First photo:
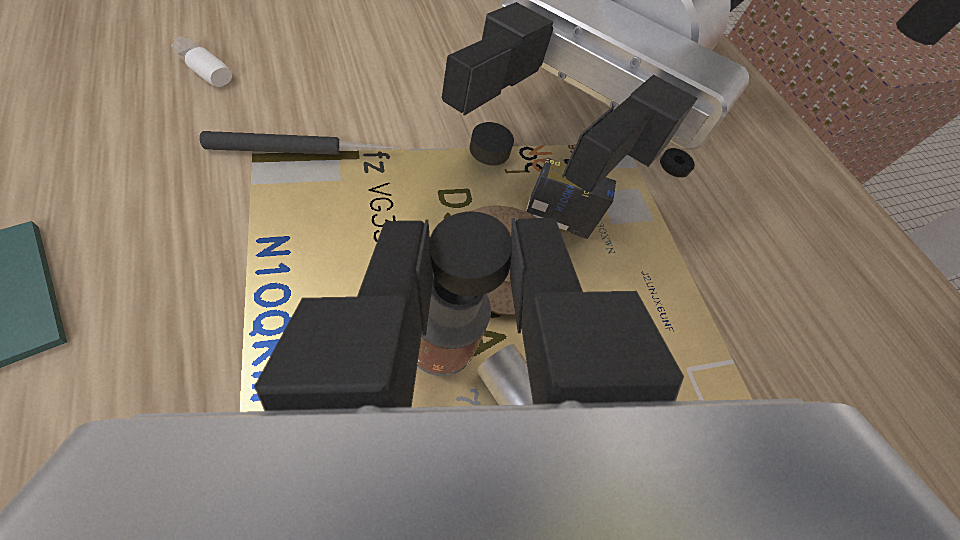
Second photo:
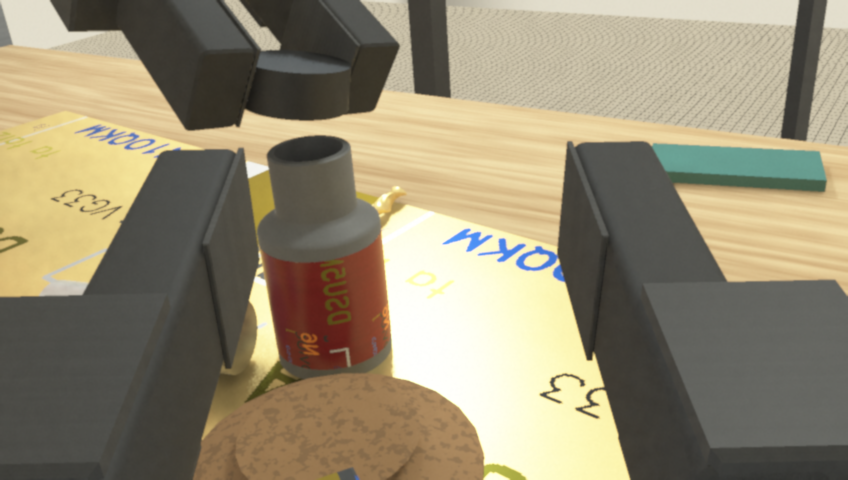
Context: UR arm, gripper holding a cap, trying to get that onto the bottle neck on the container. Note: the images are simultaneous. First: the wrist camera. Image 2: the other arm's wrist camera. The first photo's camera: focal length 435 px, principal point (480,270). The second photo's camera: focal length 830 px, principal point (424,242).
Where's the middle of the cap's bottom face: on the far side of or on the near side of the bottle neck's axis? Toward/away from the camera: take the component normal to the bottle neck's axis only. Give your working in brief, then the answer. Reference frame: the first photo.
The first photo: lower end at (471,262), bottle neck at (457,282)
The second photo: lower end at (294,106), bottle neck at (308,148)
Let g be the gap along the axis, d the offset away from the first photo's camera, and s the offset to the right in the first photo
s ≈ 2.7 mm
In the first photo it looks 7.6 mm out along the axis: 0.49 g + 0.87 d - 0.02 s = 7.6
In the second photo it looks 10.7 mm out along the axis: 0.94 g - 0.32 d - 0.1 s = 10.7
Solving: g = 12.3 mm, d = 1.9 mm
Final answer: far side
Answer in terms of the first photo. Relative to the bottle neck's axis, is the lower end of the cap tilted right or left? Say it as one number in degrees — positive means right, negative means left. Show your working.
Lower end at (471,262)
10 mm back along its center line: (470,245)
If it were straight, that would be at (475,247)
The difference has a component of 5.6 px left
At about 3.12 px/mm, that's 5.6 / 3.12 = 1.8 mm
Its rear end leans asin(1.8 / 10) = 10° that way, so its lower end points right
Final answer: 10
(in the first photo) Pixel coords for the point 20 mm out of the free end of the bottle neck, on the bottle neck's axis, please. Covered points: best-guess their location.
(465,253)
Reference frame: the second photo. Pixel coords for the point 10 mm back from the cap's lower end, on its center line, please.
(296,66)
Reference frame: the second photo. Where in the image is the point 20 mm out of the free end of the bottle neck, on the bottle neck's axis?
(298,72)
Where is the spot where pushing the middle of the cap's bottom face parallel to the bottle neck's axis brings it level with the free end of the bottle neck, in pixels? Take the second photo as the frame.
(301,153)
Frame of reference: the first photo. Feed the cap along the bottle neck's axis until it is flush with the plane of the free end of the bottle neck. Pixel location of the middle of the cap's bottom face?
(466,280)
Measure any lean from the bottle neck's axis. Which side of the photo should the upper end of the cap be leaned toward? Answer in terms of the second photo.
The left.
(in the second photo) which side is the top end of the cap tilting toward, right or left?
right
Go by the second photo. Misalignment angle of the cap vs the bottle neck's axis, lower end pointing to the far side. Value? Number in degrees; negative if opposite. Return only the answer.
-2
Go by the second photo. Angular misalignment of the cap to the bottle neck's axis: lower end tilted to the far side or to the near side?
near side
